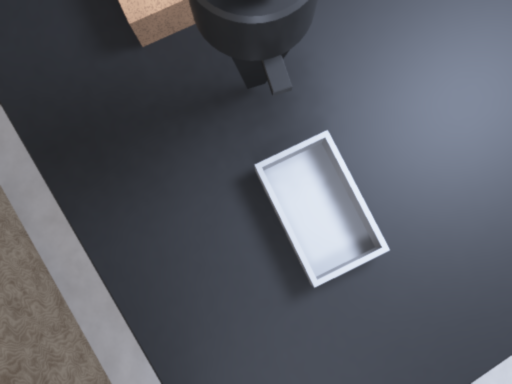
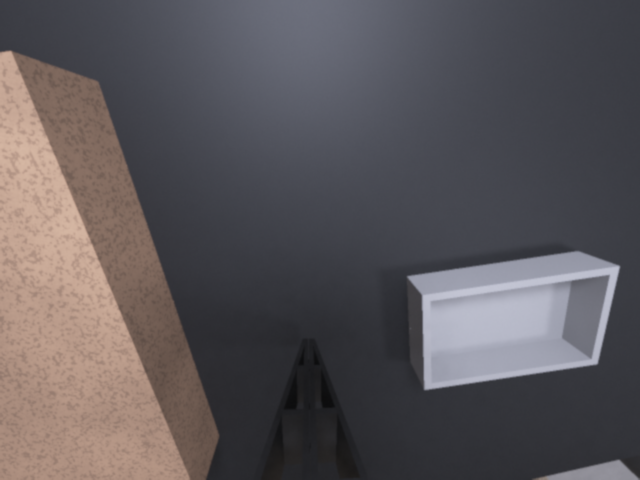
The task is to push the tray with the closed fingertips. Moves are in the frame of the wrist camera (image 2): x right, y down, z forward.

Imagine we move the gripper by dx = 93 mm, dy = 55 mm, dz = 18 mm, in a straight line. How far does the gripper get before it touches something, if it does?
All the way

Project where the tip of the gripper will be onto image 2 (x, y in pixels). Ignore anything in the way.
(456, 424)

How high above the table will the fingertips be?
14 mm
